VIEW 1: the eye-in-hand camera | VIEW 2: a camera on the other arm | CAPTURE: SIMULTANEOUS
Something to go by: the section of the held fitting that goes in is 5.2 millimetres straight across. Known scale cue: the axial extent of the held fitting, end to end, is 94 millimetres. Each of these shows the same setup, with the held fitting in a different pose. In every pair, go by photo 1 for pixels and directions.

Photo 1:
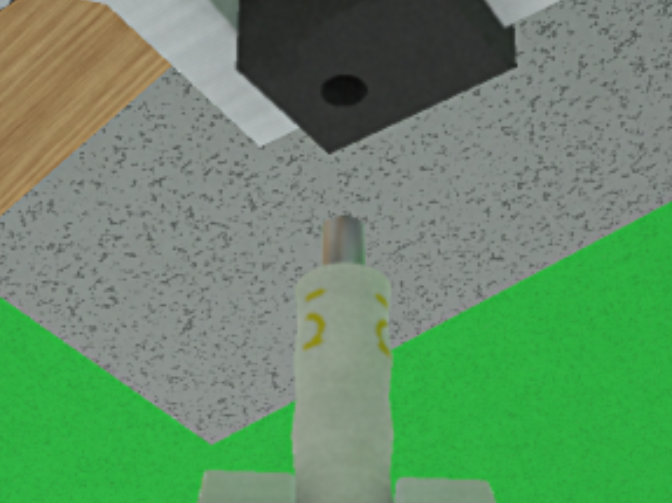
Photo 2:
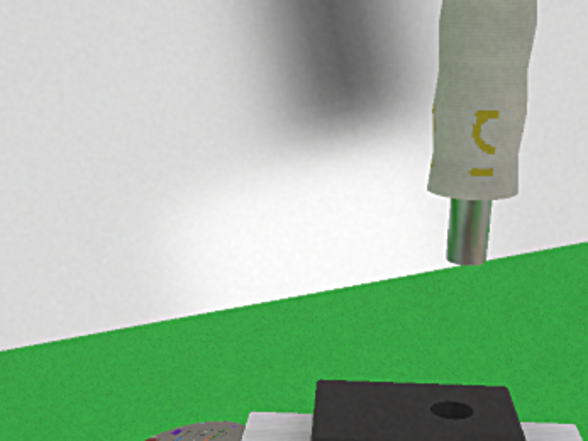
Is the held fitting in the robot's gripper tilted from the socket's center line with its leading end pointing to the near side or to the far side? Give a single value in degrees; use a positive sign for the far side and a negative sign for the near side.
0

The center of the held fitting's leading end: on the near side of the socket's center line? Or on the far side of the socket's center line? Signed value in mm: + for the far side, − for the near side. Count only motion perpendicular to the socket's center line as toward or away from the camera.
0.0
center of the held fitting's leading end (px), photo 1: (343, 228)
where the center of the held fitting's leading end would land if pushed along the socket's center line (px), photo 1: (343, 91)
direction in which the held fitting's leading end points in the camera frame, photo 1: [0.06, -0.90, 0.43]
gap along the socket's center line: 21.1 mm

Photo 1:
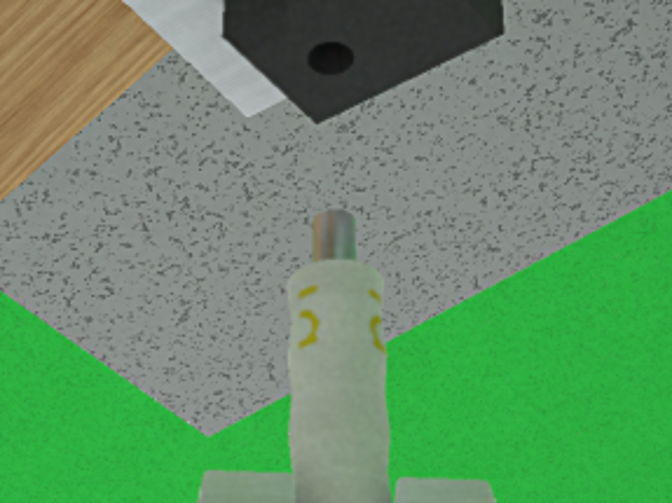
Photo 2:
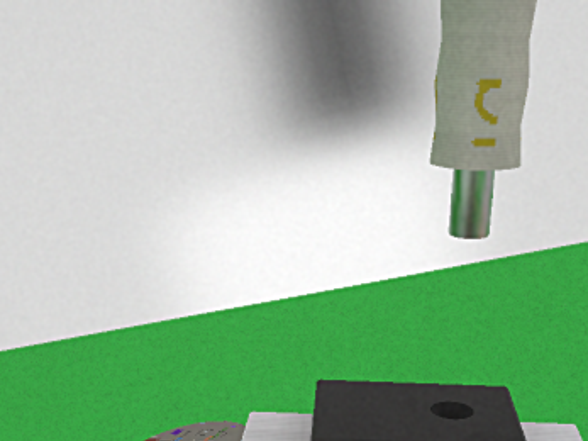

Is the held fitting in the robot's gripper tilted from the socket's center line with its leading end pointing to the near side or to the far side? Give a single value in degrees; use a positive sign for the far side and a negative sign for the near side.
-2

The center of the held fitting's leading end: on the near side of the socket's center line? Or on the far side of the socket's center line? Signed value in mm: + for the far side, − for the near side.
1.2
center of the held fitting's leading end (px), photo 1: (333, 221)
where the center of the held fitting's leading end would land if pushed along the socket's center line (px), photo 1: (334, 65)
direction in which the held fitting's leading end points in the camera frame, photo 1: [0.03, -0.92, 0.40]
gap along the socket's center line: 24.0 mm

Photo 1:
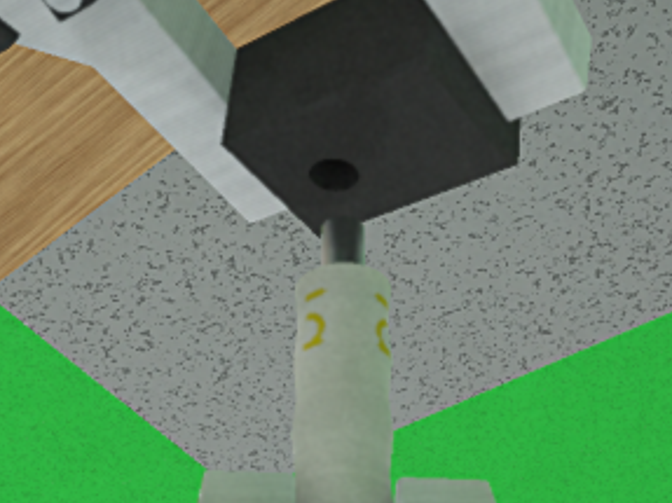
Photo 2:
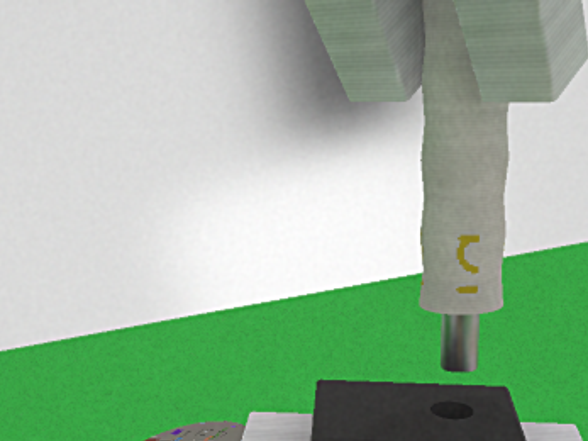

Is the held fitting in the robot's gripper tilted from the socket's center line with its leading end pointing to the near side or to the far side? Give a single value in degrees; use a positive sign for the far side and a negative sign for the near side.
-2

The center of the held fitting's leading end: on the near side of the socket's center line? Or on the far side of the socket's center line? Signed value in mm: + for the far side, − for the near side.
3.8
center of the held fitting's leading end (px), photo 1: (343, 228)
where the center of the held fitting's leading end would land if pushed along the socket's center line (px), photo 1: (346, 197)
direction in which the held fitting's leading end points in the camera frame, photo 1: [0.06, -0.90, 0.43]
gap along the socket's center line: 4.7 mm

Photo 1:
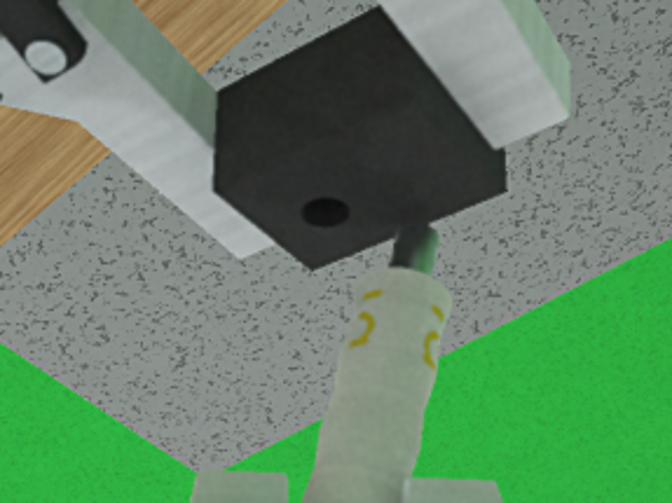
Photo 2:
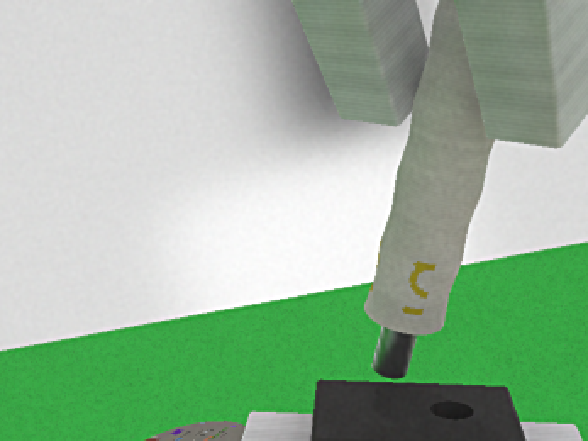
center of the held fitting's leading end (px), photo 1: (418, 235)
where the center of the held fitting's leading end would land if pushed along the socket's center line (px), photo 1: (418, 216)
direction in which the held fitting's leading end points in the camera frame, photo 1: [0.27, -0.87, 0.41]
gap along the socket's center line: 2.7 mm

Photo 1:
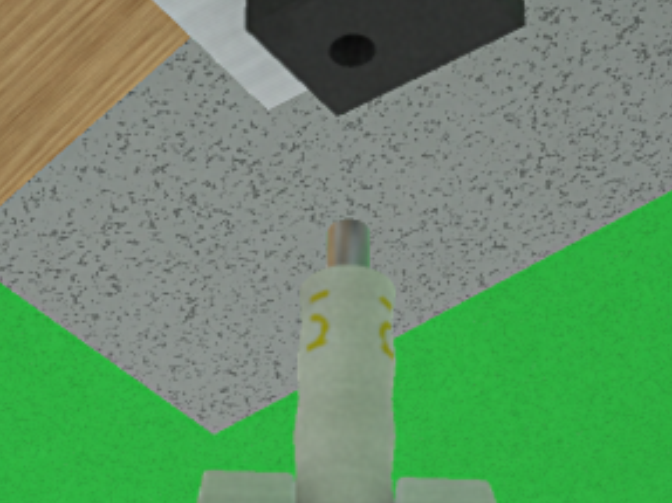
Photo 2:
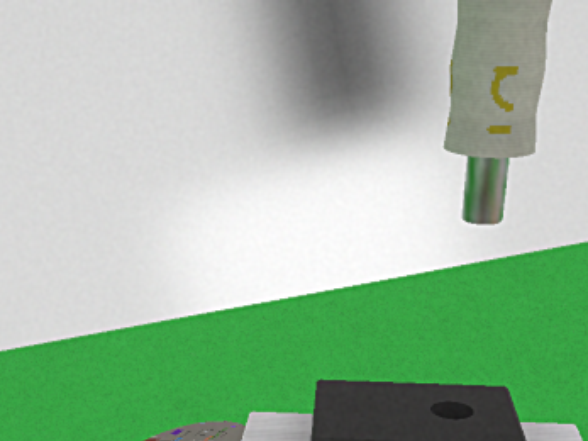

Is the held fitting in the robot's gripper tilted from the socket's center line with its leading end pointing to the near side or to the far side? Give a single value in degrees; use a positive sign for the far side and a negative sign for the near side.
1

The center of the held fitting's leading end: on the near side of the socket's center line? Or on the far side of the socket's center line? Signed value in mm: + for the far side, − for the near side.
2.6
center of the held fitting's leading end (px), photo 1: (348, 231)
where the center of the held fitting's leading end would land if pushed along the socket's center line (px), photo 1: (348, 65)
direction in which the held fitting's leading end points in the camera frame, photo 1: [0.08, -0.89, 0.44]
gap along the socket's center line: 25.9 mm
